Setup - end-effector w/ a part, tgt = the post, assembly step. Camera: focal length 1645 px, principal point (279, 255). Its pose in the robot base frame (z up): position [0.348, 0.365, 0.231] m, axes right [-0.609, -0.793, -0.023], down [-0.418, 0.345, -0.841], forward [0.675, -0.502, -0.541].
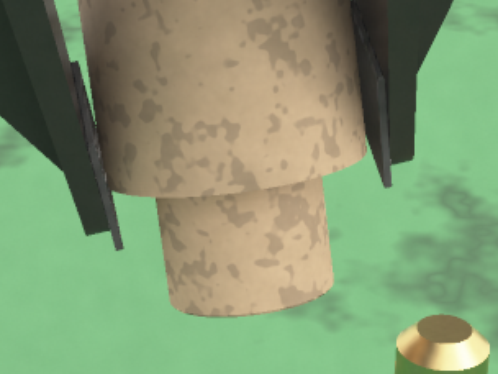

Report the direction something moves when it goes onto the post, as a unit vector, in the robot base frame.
[-0.02, 0.07, -1.00]
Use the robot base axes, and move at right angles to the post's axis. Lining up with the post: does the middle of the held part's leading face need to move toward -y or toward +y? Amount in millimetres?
-y, 16 mm
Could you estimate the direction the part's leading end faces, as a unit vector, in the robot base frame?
[-0.31, 0.11, -0.95]
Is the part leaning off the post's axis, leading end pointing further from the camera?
No
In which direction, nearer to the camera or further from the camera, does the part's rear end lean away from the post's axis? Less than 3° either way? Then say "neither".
Further
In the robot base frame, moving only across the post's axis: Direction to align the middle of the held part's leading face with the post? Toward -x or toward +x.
-x
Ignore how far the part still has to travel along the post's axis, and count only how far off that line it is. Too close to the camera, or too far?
Too close.
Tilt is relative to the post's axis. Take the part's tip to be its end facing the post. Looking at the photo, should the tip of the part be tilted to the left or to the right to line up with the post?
To the left.
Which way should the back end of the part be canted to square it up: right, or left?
It should be canted right.
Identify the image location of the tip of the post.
(444, 329)
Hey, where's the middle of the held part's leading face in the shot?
(252, 293)
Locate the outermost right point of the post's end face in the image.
(472, 330)
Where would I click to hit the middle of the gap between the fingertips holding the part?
(243, 178)
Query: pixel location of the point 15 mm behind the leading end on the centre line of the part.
(233, 145)
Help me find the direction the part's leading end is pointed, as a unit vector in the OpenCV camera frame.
[0.12, 0.96, 0.25]
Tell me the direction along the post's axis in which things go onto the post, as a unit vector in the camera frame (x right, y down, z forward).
[-0.02, 0.87, 0.49]
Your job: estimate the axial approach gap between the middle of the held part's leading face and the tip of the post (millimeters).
4 mm
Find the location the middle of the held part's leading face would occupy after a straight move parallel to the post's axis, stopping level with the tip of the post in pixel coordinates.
(251, 330)
